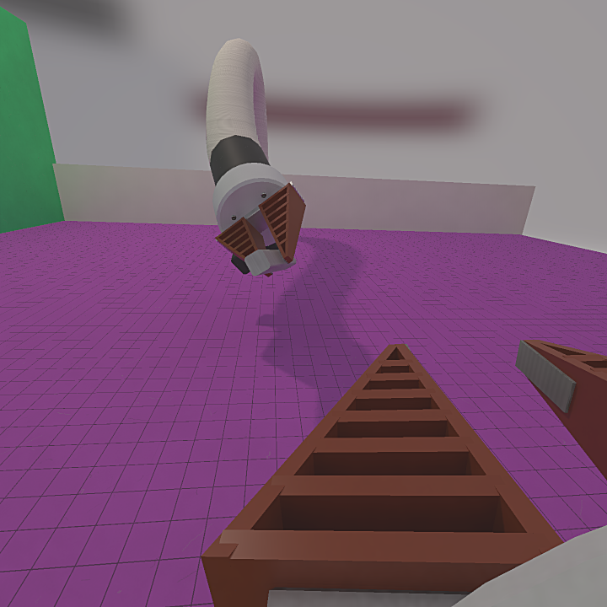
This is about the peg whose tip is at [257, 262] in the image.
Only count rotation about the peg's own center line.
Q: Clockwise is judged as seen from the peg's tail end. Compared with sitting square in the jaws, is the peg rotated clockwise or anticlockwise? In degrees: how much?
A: 4° anticlockwise
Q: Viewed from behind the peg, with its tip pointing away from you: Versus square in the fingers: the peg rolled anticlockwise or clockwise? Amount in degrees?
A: 4° anticlockwise
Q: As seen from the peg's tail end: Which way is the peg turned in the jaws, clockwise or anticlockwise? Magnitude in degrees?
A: 4° anticlockwise
